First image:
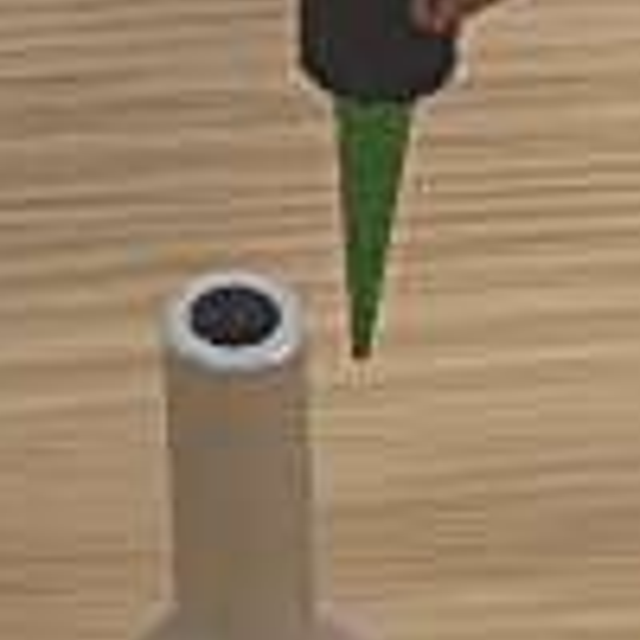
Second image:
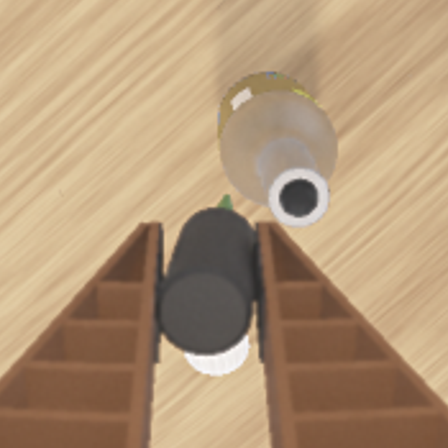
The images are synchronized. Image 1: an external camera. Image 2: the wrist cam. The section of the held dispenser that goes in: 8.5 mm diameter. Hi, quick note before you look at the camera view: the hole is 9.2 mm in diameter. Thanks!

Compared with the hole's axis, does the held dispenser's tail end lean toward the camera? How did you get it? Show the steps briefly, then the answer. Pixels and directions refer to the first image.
If it were straight, the held dispenser would be seen about 48° from end-on
It's seen about 46° from end-on
Its tail end leans 48 - 46 = 2° toward the camera, so its tip points away from the camera
Answer: yes
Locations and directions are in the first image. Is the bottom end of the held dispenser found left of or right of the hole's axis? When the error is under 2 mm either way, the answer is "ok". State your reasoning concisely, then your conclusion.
Tip at x=360, y=355, hole at x=234, y=316
Gap along the axis ≈ 5.1 mm
Pushed straight in, it lands at x=361, y=394
Its miss has a component of 124.8 px right
Scale that way ≈ 10.32 px/mm
Offset = 124.8 / 10.32 = 12.1 mm
Answer: right
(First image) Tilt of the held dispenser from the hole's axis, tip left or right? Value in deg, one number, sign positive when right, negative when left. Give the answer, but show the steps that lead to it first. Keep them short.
Tip at x=360, y=355
30 mm back along its center line: x=373, y=121
If it were straight, that would be at x=355, y=112
The difference has a component of 17.5 px right
At about 10.84 px/mm, that's 17.5 / 10.84 = 1.6 mm
Its tail end leans asin(1.6 / 30) = 3° that way, so its tip points left
Answer: -3
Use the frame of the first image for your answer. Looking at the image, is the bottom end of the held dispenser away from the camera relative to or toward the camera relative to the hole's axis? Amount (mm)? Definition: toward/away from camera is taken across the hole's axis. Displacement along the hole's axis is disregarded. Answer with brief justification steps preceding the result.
The first image: tip at x=360, y=355, hole at x=234, y=316
The second image: tip at x=226, y=197, hole at x=299, y=198
Let g be the gap along the axis, d the offset away from the first image's camera, and s the offset to the right in the first image
s ≈ 12.1 mm
In the first image it looks -3.9 mm out along the axis: 0.75 g + 0.66 d - 0.01 s = -3.9
In the second image it looks -6.2 mm out along the axis: 0.25 g + 0.93 d + 0.26 s = -6.2
Solving: g = 5.0 mm, d = -11.4 mm
Answer: 11.4 mm toward
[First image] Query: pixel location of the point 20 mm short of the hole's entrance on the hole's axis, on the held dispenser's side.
x=228, y=159
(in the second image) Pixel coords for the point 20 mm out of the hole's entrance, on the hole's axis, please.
x=308, y=220
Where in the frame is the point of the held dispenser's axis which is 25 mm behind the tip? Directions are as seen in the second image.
x=221, y=226
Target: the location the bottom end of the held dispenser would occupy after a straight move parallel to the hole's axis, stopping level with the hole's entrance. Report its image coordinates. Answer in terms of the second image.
x=226, y=192
